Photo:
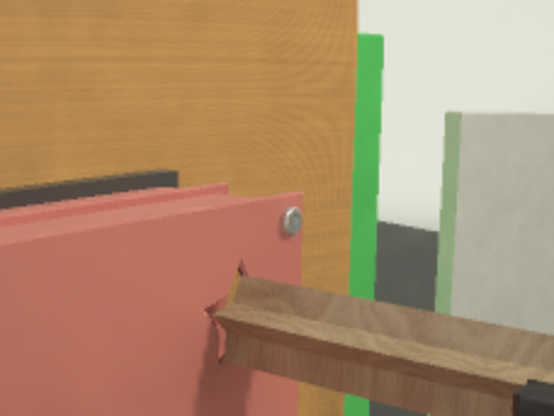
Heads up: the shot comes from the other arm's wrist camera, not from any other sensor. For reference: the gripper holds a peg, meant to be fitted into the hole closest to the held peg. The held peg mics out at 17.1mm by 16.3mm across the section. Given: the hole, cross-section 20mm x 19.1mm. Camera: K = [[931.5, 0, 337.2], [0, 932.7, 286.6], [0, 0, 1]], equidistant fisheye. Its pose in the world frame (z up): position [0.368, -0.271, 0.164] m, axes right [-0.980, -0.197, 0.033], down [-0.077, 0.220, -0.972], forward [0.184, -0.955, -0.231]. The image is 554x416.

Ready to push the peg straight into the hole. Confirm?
Yes. It's lined up and straight, so slide it straight in.
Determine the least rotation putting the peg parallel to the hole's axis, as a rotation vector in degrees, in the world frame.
[0, 0, 0]
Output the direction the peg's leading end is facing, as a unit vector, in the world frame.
[0.92, -0.39, 0.00]
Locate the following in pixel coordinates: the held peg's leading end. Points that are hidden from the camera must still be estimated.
(241, 319)
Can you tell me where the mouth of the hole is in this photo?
(240, 317)
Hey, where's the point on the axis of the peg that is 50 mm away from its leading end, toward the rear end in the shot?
(471, 371)
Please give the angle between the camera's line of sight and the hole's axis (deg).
52 degrees
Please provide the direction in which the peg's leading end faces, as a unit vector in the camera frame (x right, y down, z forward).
[-0.83, -0.16, 0.54]
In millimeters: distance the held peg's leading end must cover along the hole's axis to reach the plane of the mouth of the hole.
0.2 mm
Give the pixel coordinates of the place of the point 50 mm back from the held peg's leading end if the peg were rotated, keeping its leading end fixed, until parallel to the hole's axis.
(471, 371)
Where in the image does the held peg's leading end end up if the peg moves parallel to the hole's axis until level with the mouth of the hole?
(240, 319)
